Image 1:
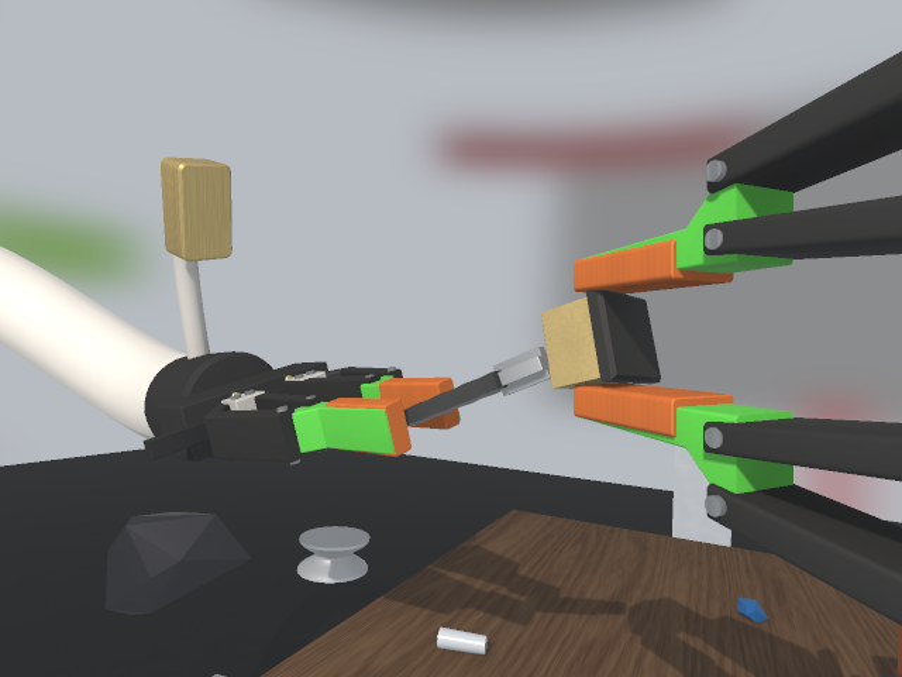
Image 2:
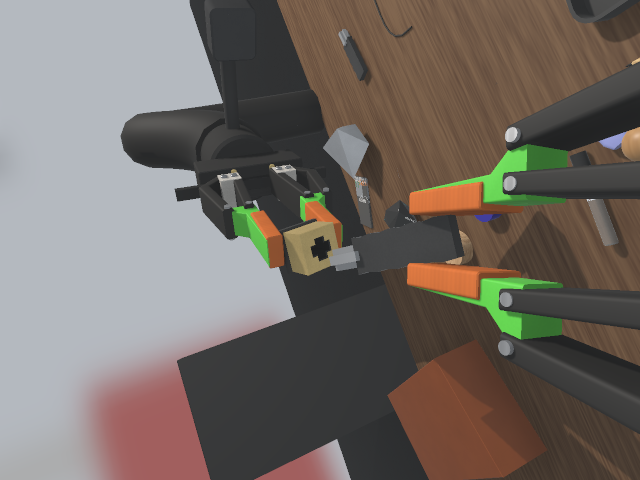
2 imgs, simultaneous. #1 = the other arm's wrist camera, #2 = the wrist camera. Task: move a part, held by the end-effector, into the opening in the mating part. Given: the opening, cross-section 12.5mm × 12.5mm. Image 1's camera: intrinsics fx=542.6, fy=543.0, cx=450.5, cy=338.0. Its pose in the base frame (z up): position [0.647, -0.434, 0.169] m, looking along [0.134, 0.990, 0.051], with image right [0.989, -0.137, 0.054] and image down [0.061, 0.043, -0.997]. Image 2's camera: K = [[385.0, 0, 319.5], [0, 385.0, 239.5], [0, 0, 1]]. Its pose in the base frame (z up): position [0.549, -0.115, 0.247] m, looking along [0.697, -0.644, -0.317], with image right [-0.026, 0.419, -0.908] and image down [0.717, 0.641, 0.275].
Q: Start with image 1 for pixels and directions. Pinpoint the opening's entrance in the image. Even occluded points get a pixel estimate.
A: (569, 352)

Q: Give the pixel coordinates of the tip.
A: (546, 361)

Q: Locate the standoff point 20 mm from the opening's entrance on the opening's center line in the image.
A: (524, 364)

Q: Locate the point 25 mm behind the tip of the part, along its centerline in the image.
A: (491, 384)

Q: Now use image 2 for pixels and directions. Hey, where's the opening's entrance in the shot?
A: (321, 248)

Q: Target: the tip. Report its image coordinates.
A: (337, 260)

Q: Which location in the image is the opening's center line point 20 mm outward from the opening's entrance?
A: (342, 251)

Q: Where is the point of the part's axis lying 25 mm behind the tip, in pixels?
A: (369, 253)

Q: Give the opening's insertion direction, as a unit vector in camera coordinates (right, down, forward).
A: [-0.57, -0.07, 0.82]

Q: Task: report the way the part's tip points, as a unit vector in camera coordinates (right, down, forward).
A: [-0.64, 0.18, 0.75]

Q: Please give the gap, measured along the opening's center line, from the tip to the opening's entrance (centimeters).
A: 1.40

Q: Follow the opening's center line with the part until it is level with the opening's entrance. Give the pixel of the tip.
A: (323, 257)

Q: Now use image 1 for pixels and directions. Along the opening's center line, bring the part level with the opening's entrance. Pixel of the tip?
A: (578, 353)

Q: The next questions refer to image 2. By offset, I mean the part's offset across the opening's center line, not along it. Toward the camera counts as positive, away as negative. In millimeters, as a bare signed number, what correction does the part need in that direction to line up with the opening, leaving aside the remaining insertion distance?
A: 2.3

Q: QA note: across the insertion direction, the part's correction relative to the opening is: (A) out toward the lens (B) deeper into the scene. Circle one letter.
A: A

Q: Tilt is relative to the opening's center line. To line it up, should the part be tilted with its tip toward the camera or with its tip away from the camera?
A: Tilt it 3° with its tip away from the camera.

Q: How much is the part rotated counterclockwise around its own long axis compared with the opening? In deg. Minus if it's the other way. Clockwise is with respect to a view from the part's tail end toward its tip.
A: -11

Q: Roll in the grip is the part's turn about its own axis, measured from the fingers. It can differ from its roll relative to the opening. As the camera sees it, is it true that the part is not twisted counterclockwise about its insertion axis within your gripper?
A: No

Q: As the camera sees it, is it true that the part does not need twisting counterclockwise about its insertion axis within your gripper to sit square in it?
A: Yes

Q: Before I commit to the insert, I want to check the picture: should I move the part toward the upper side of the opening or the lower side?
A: Move it toward the upper side in the picture.

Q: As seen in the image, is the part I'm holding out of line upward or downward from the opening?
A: downward

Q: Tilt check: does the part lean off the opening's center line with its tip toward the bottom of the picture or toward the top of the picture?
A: Down

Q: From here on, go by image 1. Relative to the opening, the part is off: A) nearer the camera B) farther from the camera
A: B

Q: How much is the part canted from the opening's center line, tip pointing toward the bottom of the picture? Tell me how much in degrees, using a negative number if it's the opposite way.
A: -7
